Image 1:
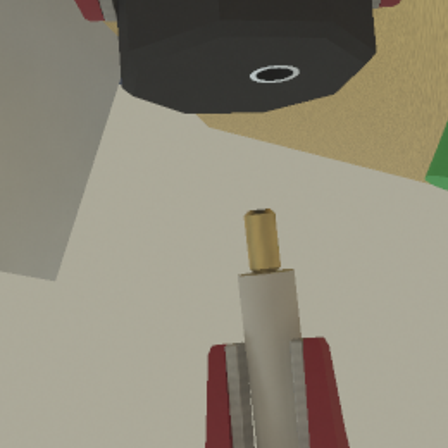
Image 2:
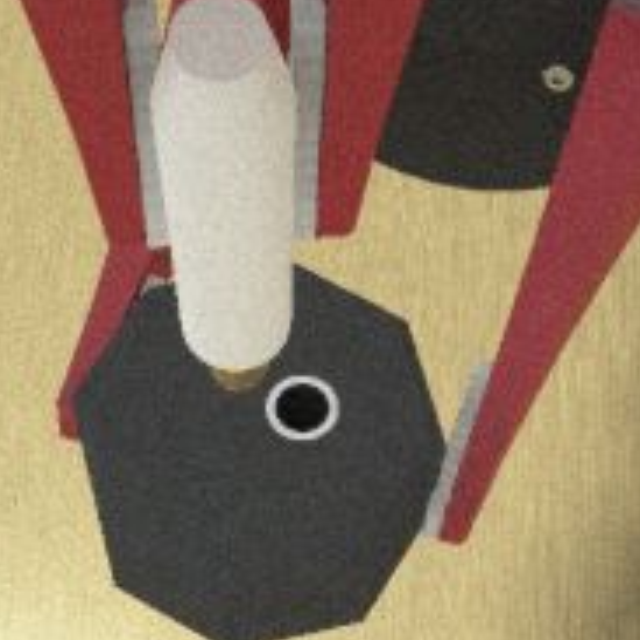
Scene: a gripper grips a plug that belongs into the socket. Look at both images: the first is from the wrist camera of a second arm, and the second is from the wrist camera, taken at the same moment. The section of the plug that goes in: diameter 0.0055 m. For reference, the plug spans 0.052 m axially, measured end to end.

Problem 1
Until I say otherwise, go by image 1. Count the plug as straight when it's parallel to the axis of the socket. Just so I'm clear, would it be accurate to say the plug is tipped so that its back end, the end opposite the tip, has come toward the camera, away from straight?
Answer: No

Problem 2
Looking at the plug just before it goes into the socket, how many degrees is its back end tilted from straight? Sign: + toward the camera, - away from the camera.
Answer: -8°

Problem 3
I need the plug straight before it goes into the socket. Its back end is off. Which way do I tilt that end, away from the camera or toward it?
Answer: Toward the camera.

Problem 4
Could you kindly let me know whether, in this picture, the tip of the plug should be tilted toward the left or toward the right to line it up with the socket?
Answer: The tip should be tilted toward the right.

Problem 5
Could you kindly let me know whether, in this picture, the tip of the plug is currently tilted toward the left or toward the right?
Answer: The tip is tilted toward the left.

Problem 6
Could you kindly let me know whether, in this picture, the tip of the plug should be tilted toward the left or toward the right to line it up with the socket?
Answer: The tip should be tilted toward the right.

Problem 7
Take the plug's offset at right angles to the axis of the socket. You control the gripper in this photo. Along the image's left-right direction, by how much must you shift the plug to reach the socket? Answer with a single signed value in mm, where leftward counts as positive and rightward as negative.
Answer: -4 mm

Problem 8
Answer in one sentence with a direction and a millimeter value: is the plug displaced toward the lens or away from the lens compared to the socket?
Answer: It is displaced 9 mm away from the lens.

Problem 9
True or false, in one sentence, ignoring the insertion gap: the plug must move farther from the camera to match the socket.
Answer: False, it must not move farther from the camera.

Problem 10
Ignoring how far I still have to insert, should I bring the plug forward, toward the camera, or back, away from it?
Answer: I should bring it forward.
